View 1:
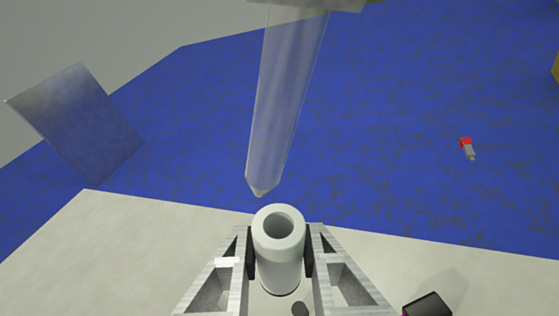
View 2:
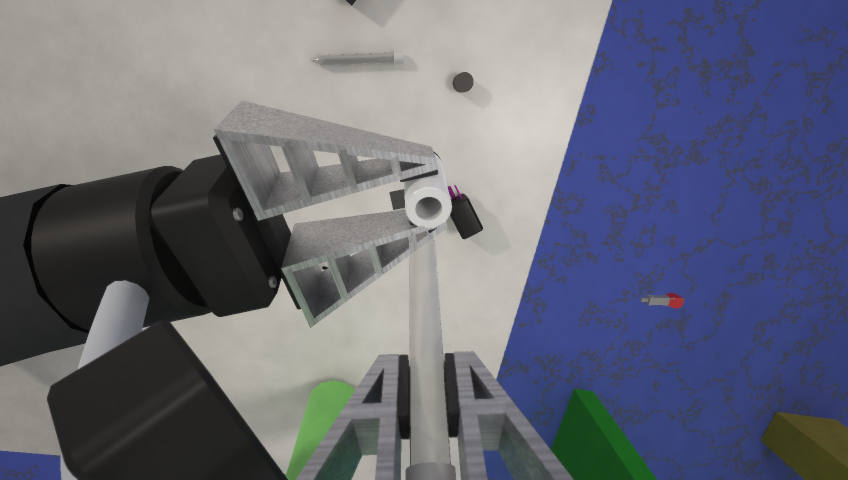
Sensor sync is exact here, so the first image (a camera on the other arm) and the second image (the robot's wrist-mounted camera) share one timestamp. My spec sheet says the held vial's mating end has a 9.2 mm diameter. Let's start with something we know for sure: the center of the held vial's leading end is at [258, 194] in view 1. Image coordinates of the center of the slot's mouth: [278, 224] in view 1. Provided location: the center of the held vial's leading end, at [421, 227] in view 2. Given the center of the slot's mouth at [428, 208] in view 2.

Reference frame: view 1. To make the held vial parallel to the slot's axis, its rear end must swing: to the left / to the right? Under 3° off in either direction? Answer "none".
left

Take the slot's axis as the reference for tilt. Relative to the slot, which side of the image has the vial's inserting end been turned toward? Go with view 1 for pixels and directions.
Left

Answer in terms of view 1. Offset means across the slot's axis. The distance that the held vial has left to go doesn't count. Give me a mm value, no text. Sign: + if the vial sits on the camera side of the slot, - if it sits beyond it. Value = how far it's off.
3

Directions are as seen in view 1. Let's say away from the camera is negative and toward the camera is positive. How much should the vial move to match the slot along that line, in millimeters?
-3 mm

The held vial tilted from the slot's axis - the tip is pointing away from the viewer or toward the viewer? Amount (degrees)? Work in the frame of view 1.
away, 4°

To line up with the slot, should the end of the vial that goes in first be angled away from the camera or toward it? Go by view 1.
toward
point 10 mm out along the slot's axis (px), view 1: [277, 207]
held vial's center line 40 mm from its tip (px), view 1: [287, 63]
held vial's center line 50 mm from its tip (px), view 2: [426, 357]
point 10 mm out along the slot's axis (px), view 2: [430, 221]
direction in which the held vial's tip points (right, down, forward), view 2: [-0.03, -0.72, 0.69]
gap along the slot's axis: 21 mm
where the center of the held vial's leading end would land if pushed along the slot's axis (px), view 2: [418, 199]
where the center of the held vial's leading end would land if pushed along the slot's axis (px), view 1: [263, 233]

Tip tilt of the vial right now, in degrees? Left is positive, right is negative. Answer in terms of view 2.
-3°

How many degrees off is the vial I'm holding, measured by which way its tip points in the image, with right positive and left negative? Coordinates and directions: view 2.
3°

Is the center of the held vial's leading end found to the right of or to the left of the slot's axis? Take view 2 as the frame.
left
